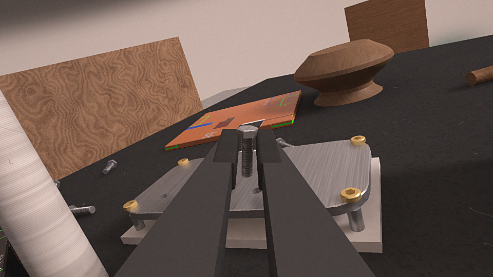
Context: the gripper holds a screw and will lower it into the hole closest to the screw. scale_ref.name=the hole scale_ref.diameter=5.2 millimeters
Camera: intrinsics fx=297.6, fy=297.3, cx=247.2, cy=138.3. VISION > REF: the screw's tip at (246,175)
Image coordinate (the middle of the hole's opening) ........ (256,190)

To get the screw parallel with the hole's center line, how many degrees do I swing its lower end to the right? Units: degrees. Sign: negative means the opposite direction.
+17

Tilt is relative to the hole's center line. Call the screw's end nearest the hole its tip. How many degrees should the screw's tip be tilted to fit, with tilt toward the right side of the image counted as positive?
17°

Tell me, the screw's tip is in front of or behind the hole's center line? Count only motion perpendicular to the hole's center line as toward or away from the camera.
behind

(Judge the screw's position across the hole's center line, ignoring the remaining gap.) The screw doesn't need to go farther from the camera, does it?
No, it doesn't.
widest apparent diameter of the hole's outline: 12 px
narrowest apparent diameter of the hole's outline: 6 px
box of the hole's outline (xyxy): [251, 187, 262, 193]
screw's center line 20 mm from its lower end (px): (247,131)
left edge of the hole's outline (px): (251,192)
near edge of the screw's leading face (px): (247,178)
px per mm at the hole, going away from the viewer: 1.1
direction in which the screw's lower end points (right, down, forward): [-0.01, 0.95, 0.31]
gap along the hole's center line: 6.7 mm
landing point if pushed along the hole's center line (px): (251,188)
